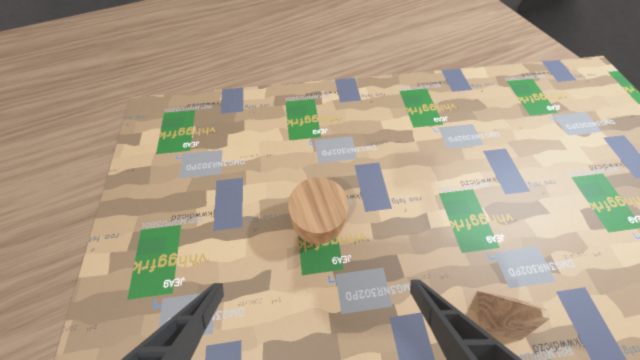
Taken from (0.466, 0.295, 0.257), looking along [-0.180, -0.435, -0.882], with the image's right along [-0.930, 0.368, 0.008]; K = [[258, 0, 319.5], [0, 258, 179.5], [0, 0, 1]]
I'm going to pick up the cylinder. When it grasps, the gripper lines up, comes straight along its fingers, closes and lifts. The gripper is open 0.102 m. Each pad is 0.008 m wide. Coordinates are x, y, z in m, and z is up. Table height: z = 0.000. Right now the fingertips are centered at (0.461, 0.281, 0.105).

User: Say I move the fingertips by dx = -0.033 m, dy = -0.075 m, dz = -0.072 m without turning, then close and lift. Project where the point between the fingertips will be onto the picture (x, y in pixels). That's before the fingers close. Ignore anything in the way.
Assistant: (321, 201)

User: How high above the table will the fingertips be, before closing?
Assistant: 0.033 m

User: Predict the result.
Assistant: It's held firmly, and lifts cleanly.
